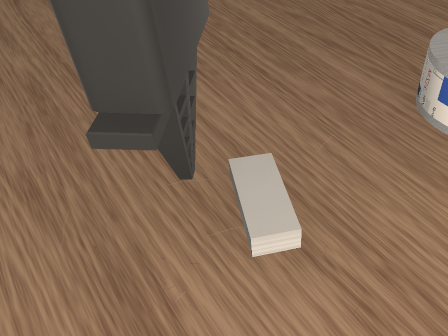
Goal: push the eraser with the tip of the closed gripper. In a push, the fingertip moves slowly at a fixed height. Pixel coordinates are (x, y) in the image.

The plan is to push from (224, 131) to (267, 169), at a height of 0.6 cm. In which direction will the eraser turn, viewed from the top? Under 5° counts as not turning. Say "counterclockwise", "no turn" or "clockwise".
clockwise
